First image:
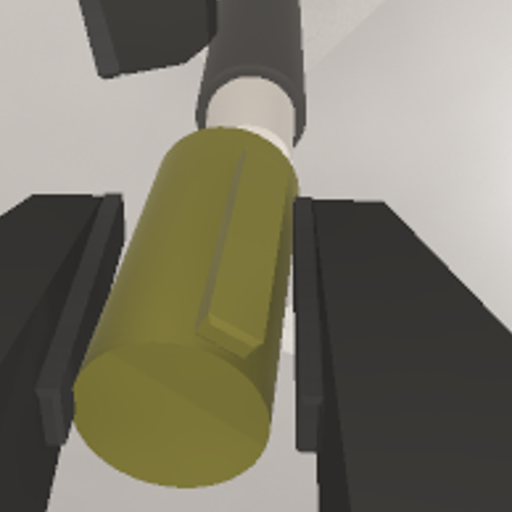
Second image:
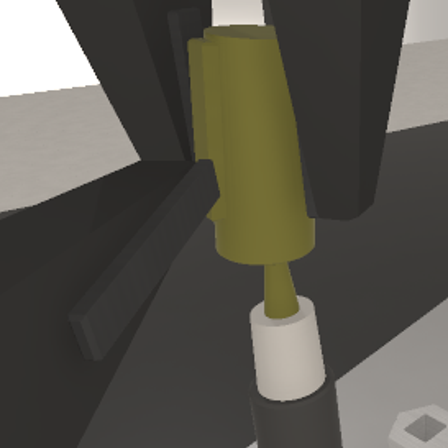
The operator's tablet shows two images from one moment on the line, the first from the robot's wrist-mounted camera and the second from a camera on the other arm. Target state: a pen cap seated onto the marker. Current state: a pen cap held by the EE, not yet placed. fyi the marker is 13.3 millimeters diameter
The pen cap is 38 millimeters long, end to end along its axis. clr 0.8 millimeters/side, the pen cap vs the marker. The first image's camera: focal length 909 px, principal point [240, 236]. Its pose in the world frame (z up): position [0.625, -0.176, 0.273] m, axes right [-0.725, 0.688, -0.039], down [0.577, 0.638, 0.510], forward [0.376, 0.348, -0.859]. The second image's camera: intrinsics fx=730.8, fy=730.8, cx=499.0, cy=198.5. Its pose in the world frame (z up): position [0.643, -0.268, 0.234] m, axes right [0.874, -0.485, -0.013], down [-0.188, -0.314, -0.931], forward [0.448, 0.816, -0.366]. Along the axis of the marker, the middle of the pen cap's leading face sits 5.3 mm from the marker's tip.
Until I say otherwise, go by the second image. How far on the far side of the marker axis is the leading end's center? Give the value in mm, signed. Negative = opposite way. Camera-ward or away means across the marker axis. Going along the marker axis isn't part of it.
-4.9
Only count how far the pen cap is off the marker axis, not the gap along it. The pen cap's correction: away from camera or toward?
Away from the camera.
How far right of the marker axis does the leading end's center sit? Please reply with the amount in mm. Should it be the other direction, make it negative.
-1.2
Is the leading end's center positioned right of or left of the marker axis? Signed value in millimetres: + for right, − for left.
-1.2
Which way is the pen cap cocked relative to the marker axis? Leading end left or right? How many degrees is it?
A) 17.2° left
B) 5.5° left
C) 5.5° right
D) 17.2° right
B
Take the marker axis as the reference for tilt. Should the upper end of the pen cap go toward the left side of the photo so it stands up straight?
Yes
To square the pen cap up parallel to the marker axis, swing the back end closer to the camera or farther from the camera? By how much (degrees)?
0.0°
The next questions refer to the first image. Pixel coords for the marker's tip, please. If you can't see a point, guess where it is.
[244, 203]
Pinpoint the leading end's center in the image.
[227, 189]
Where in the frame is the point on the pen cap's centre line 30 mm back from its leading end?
[185, 357]
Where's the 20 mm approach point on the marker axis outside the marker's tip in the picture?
[237, 293]
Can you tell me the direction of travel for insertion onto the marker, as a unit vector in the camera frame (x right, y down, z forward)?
[0.04, -0.51, 0.86]
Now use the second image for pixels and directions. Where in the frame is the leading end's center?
[266, 245]
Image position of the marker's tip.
[275, 260]
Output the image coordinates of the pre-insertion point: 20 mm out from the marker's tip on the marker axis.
[261, 159]
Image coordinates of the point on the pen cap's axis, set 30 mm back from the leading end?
[261, 79]
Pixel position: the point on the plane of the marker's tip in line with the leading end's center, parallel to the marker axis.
[270, 272]
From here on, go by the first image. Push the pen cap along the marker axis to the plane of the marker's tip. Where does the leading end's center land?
[230, 169]
